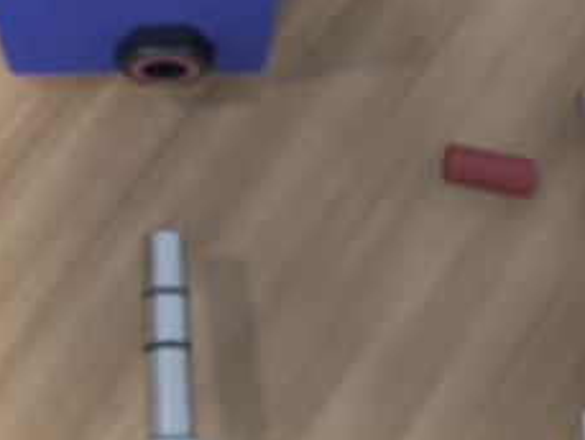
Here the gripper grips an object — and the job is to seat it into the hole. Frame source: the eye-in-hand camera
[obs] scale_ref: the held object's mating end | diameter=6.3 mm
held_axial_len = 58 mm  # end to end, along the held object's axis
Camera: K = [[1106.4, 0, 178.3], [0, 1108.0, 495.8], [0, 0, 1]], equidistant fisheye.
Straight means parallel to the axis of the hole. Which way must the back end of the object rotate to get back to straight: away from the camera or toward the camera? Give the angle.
Away from the camera, 8°
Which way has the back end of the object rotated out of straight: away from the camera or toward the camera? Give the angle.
Toward the camera, 8°
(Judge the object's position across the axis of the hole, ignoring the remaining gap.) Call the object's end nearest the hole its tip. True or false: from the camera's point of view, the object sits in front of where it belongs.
True
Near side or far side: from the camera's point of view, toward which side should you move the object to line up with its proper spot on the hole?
Far side
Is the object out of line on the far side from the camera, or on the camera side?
On the camera side, 2.7 mm.
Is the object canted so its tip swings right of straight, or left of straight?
Left
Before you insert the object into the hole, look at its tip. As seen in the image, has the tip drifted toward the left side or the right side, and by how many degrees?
The left side, 2 degrees
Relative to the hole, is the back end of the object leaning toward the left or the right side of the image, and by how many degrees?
Toward the right side, 2 degrees
